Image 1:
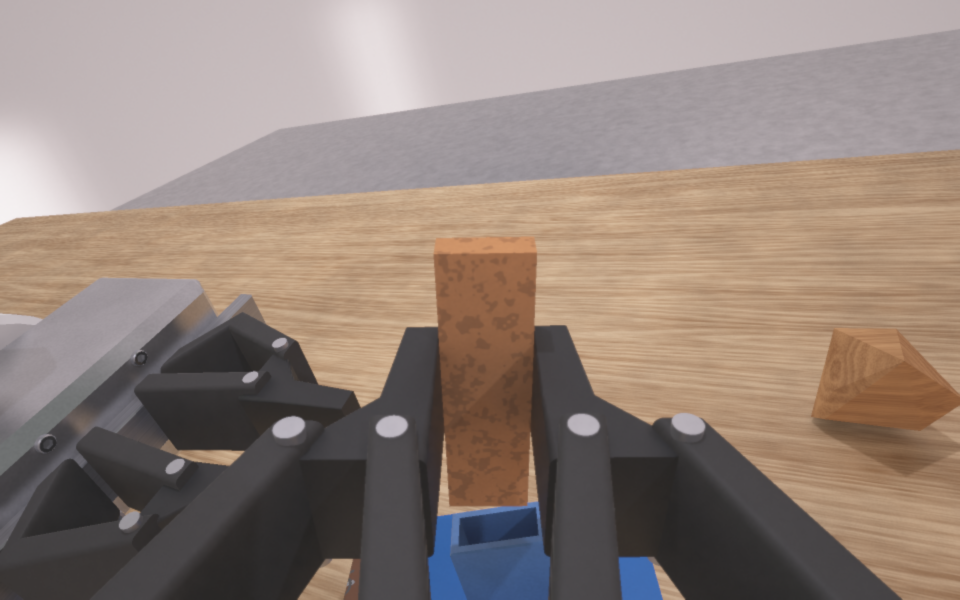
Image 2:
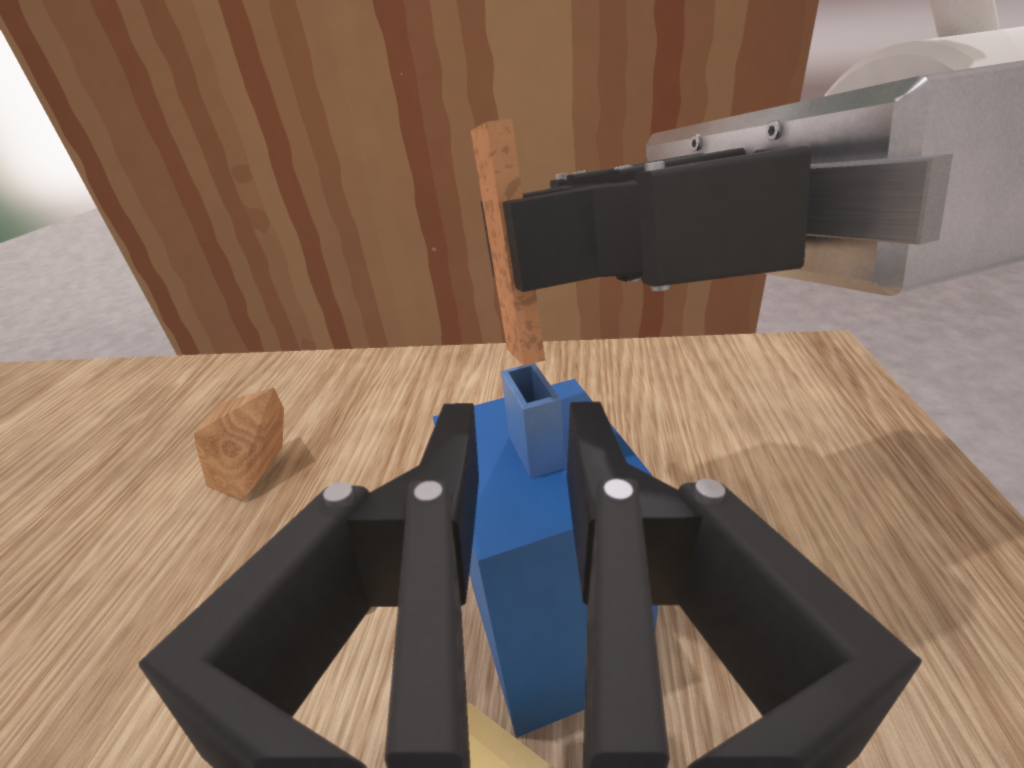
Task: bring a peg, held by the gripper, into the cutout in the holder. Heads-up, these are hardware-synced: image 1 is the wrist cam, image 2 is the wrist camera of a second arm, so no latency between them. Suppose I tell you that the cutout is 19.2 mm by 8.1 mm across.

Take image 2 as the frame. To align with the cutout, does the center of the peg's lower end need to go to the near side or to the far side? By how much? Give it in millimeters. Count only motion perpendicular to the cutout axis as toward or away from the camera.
0 mm

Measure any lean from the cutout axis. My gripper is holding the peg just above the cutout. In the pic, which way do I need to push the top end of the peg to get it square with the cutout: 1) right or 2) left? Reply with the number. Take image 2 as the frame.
1

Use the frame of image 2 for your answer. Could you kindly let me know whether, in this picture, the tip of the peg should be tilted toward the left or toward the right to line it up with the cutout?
The tip should be tilted toward the left.

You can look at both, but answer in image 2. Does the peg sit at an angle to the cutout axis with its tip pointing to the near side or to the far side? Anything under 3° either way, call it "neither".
near side

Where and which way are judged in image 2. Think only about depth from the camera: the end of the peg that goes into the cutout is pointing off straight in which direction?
Toward the camera

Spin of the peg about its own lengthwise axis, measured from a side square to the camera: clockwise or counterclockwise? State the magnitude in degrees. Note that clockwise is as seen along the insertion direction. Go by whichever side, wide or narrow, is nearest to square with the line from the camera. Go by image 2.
counterclockwise, 15°

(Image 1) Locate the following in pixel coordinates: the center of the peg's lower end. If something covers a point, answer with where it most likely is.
(488, 494)

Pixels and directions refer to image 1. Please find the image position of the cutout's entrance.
(497, 526)

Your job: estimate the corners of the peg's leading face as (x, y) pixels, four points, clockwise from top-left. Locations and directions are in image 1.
(450, 483), (525, 483), (527, 506), (449, 506)

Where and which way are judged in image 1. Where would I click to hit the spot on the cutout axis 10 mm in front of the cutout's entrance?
(489, 498)

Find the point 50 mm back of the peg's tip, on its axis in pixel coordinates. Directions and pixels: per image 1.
(485, 309)

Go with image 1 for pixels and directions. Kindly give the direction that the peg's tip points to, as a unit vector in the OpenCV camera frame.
[0.02, 0.86, 0.51]

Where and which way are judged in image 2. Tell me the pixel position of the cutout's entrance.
(529, 383)

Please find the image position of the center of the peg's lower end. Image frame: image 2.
(525, 354)

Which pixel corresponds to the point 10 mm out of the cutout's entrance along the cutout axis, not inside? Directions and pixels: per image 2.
(526, 356)

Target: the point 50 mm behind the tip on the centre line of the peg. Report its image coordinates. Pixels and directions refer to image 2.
(498, 179)

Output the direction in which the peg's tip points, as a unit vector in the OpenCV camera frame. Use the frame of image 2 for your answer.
[0.15, 0.91, 0.38]

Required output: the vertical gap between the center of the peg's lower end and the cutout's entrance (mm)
11 mm

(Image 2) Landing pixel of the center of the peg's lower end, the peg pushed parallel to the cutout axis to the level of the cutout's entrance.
(528, 383)

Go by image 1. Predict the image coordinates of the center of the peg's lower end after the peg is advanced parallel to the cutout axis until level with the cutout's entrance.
(497, 525)
